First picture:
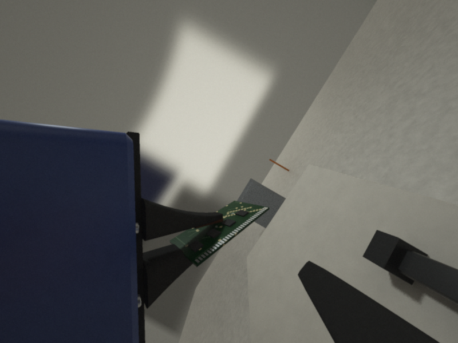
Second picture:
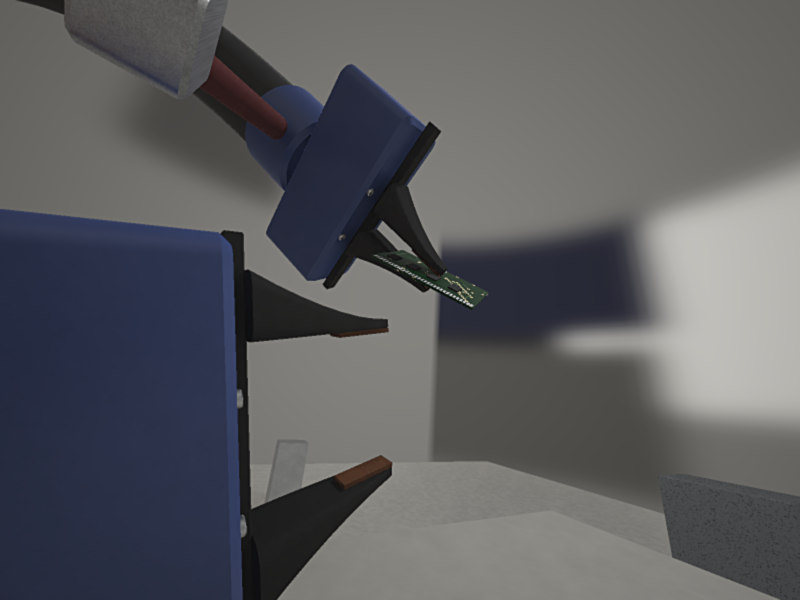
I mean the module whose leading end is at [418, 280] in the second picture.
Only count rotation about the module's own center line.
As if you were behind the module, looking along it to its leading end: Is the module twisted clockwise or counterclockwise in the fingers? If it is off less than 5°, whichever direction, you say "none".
Clockwise
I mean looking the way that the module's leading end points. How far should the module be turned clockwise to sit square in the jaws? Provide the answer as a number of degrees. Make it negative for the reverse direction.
-18.5
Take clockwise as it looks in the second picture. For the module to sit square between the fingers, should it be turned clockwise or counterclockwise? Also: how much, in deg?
Clockwise, 18.5°
